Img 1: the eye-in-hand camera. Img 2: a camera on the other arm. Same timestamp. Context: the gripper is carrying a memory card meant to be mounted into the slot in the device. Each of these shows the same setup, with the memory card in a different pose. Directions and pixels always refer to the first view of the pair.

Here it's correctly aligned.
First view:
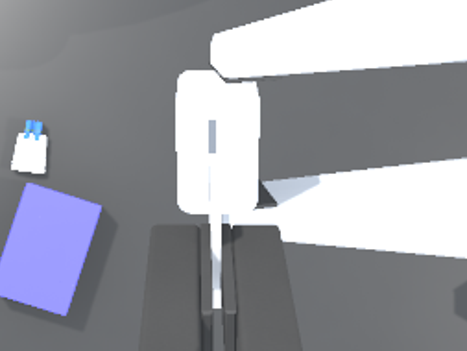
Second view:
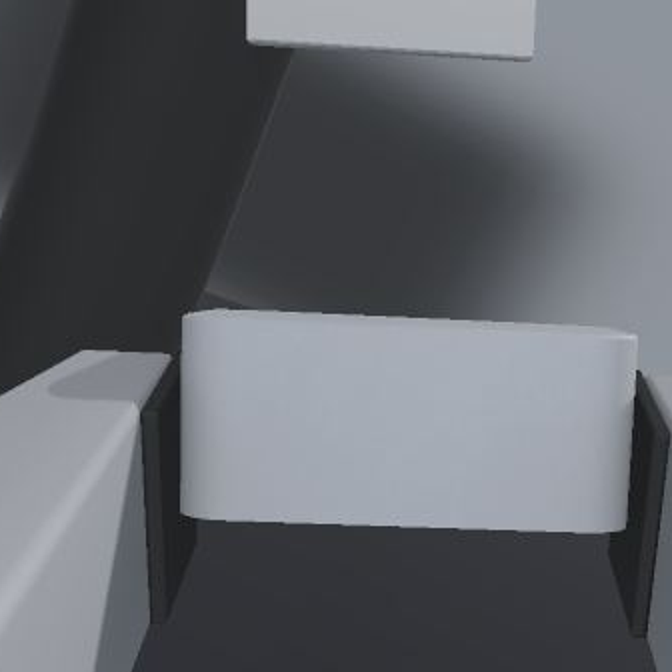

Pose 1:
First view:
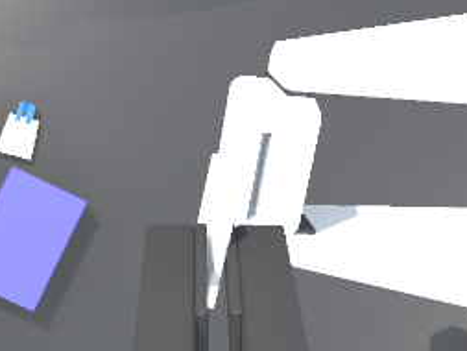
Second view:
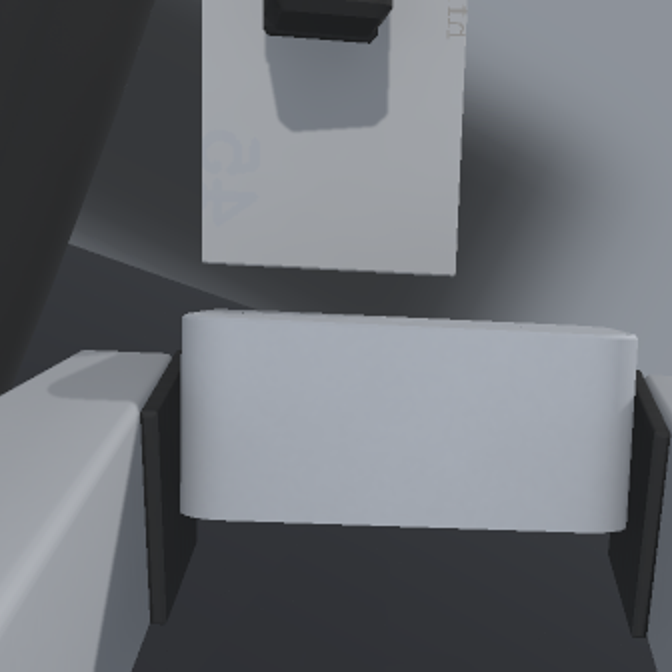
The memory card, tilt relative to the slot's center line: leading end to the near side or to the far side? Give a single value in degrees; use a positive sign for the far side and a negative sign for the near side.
-1
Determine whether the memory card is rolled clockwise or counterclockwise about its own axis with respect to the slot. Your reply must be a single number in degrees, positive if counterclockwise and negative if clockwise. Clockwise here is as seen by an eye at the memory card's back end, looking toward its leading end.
-2
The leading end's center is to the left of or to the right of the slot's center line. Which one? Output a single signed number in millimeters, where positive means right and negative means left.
-13
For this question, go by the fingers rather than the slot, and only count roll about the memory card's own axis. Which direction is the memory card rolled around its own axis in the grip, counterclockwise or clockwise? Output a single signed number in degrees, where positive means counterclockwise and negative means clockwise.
-11
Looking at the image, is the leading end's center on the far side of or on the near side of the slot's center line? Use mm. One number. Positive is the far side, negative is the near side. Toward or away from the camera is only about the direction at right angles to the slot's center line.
2
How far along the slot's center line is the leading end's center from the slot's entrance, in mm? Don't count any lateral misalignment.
4 mm

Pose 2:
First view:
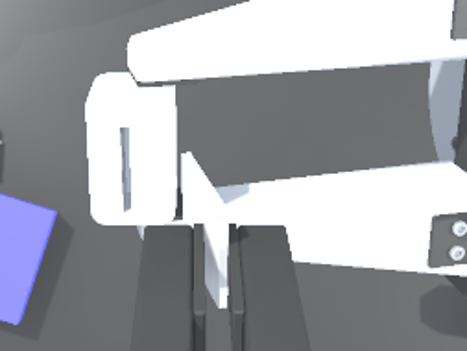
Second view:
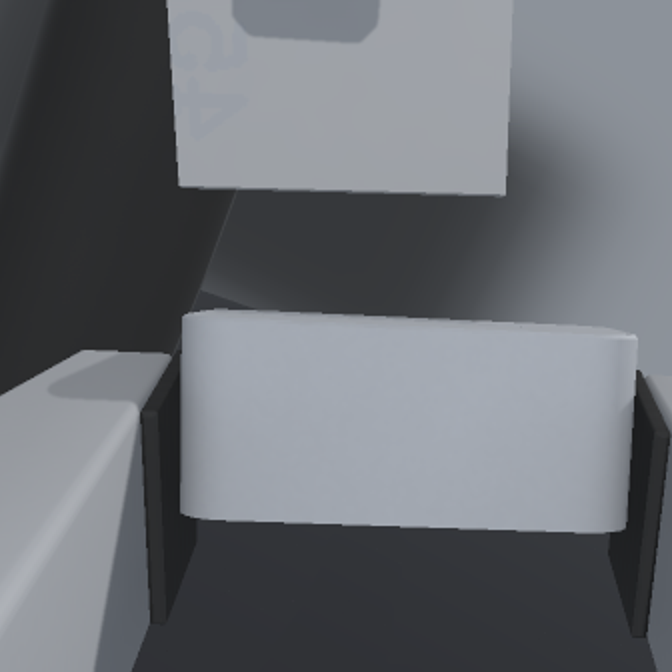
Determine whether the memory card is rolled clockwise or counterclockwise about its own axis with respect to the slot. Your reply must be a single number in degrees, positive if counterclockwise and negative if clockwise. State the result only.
0
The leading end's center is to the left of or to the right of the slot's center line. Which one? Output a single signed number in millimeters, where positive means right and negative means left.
16
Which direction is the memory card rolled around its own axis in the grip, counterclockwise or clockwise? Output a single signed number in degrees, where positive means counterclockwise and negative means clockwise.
0
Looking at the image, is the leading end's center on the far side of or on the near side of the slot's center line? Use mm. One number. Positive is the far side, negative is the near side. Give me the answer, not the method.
1
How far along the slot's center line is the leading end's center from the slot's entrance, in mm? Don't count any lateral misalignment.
10 mm

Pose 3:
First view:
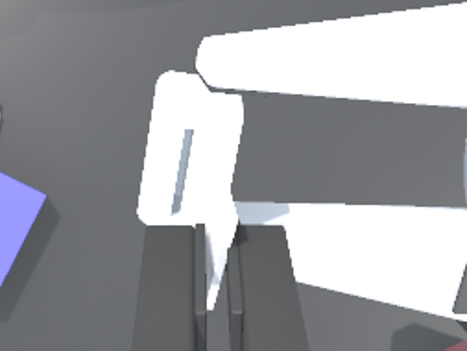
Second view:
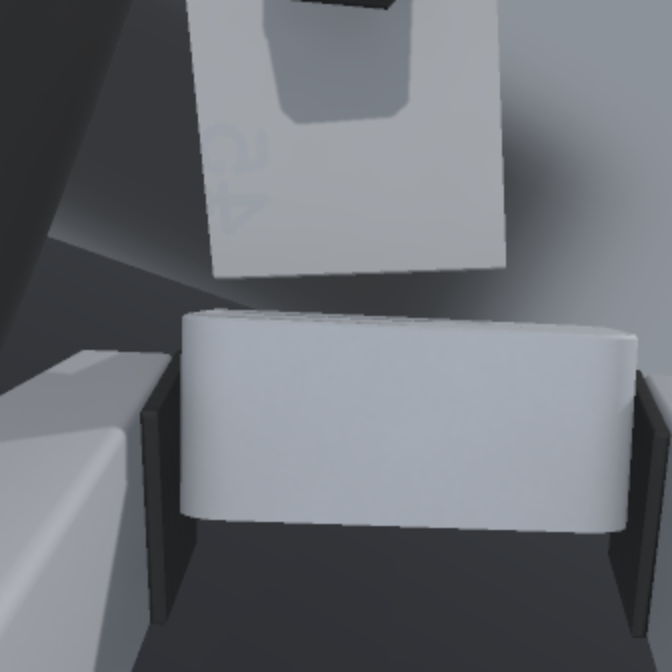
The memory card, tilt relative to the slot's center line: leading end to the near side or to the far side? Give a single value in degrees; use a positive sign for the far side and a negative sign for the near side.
-6
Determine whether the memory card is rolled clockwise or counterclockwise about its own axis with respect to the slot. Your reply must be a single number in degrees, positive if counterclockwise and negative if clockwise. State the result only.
-3
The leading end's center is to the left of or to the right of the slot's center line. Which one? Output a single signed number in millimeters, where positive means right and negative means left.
5
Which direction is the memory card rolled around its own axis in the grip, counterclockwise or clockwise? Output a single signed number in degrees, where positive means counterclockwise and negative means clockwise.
-13
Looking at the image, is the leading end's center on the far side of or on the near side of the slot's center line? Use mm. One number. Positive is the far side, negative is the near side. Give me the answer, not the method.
3
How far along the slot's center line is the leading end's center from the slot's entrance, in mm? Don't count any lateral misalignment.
4 mm
